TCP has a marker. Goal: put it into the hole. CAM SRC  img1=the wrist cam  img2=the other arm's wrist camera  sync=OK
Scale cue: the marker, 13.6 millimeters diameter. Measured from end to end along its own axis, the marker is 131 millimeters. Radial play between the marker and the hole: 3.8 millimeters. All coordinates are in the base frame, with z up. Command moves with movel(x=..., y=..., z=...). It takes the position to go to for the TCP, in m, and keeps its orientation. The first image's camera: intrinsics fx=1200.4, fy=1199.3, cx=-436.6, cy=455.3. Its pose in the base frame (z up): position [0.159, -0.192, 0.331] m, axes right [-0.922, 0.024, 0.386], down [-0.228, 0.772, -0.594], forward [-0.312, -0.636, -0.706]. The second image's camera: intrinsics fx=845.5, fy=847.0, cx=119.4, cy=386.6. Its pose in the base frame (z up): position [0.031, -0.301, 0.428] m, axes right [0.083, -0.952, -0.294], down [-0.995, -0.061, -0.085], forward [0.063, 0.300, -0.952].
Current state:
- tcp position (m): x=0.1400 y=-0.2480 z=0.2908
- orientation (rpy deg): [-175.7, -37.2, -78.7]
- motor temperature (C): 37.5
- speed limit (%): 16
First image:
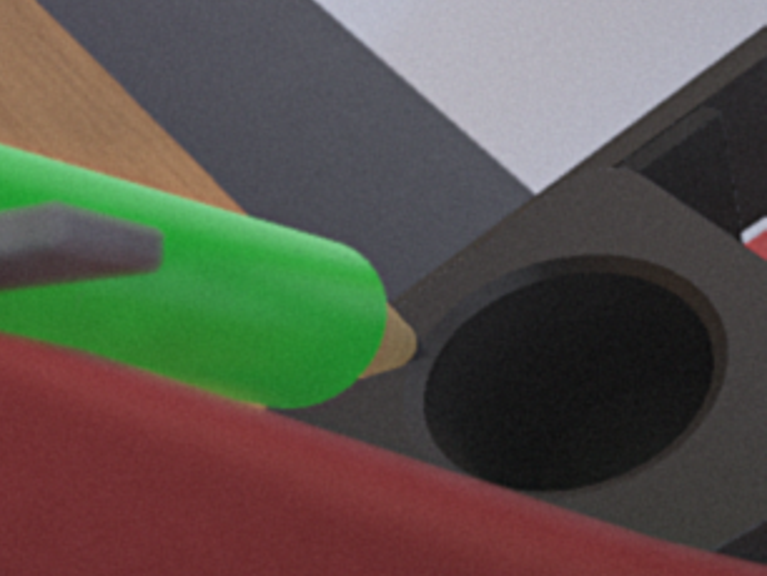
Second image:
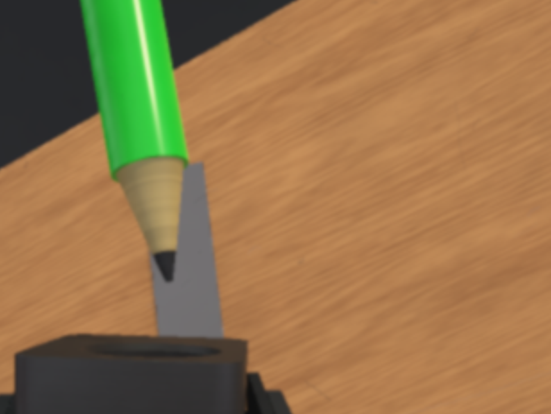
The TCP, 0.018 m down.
movel(x=0.1400, y=-0.2480, z=0.2728)
